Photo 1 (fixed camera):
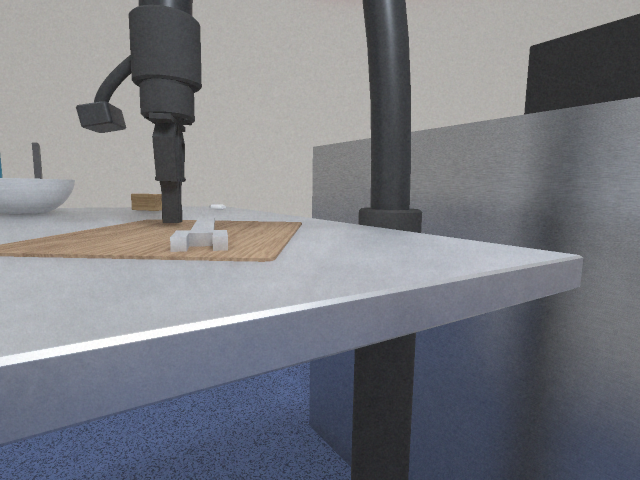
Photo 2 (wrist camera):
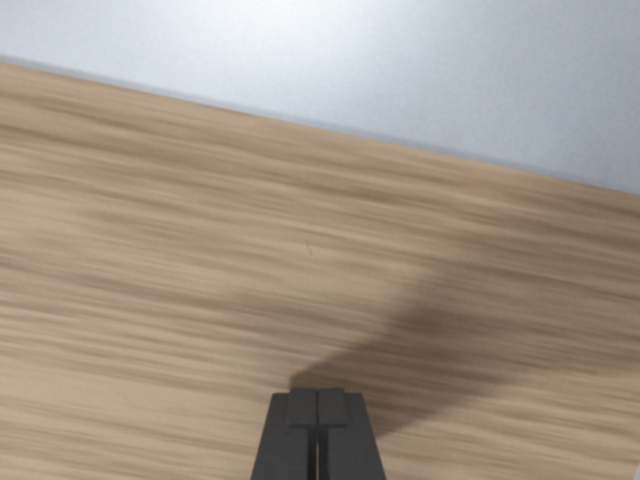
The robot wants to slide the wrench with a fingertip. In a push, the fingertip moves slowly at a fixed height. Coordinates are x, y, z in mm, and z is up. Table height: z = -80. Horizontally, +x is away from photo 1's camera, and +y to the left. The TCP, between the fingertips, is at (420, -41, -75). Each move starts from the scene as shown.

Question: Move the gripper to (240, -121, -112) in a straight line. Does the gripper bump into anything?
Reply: Yes

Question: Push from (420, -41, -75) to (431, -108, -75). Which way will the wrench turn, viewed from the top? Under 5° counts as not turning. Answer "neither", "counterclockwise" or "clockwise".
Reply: clockwise

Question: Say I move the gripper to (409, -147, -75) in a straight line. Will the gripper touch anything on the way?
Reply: Yes.

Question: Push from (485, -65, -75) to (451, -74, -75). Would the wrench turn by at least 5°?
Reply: No.
